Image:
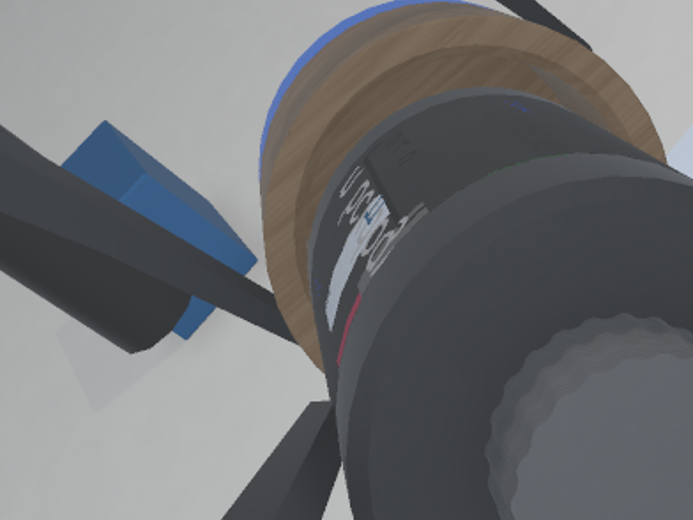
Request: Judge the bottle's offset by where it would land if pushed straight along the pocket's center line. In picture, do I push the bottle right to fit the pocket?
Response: Yes
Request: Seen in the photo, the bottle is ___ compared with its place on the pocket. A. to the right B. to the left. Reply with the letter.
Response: B
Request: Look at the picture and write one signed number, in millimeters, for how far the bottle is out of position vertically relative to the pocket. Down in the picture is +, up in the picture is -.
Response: +2.1 mm
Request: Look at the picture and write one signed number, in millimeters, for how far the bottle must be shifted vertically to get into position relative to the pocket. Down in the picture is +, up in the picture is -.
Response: -2.1 mm
